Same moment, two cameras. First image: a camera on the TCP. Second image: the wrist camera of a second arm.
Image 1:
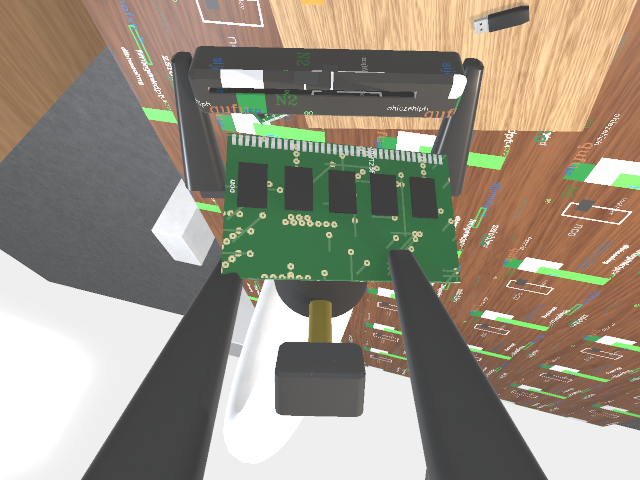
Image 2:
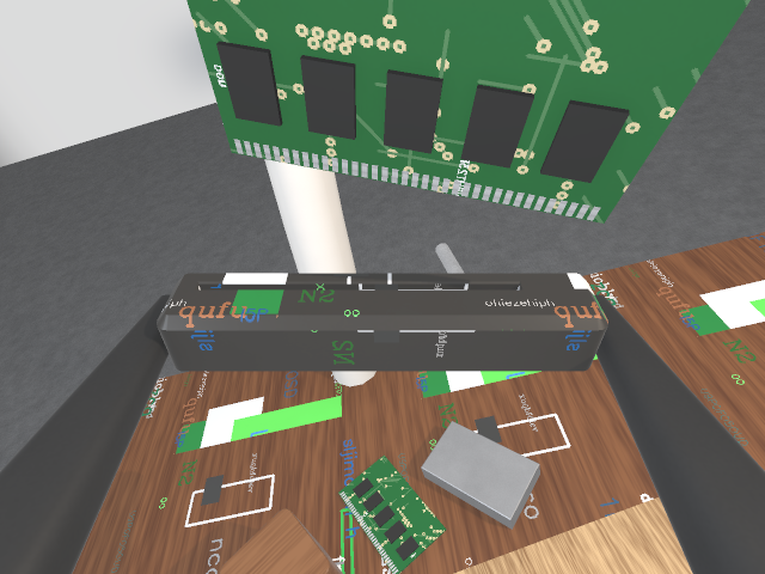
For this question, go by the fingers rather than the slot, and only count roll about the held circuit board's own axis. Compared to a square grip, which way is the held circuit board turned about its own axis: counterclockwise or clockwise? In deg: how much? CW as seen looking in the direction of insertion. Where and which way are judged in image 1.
clockwise, 13 degrees

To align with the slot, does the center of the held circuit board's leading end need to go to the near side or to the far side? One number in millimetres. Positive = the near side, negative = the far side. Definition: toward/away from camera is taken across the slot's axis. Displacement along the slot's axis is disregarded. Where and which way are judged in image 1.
0

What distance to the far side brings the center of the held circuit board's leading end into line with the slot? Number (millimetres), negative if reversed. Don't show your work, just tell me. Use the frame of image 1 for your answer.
0

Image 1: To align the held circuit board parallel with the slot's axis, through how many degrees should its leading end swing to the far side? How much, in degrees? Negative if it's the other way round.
17

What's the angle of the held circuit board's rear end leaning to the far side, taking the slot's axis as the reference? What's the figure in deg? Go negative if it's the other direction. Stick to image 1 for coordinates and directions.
17

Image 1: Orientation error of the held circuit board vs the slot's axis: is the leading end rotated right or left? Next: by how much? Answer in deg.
left, 2 degrees

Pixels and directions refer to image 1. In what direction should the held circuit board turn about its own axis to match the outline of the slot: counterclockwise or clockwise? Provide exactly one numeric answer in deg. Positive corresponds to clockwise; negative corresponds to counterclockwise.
-13

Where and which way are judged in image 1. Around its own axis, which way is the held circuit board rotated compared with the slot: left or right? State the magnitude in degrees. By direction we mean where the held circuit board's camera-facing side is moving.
right, 13 degrees

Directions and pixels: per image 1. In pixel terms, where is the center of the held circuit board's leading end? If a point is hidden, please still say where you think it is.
x=343, y=145

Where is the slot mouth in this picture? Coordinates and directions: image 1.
x=311, y=92

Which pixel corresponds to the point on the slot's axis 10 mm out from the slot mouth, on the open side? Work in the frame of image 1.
x=310, y=111

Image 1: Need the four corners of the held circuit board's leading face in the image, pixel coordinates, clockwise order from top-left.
x=232, y=132, x=442, y=154, x=440, y=156, x=232, y=135

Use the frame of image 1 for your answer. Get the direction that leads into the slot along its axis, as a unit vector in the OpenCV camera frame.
[0.02, -0.85, 0.53]

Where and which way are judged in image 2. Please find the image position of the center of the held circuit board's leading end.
x=411, y=184

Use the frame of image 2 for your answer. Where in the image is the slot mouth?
x=358, y=285

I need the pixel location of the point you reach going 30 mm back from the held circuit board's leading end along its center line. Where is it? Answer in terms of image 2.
x=430, y=33

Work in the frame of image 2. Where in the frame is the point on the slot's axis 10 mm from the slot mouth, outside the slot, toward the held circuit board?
x=357, y=251

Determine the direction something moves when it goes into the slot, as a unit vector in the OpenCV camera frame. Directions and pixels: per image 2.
[0.00, 0.77, 0.64]

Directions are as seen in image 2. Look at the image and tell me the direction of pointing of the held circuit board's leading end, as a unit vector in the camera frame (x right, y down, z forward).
[-0.04, 0.55, 0.84]

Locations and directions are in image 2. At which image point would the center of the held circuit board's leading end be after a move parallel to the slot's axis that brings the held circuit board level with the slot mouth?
x=407, y=286

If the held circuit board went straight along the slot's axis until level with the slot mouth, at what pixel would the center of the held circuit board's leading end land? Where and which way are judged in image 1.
x=342, y=93
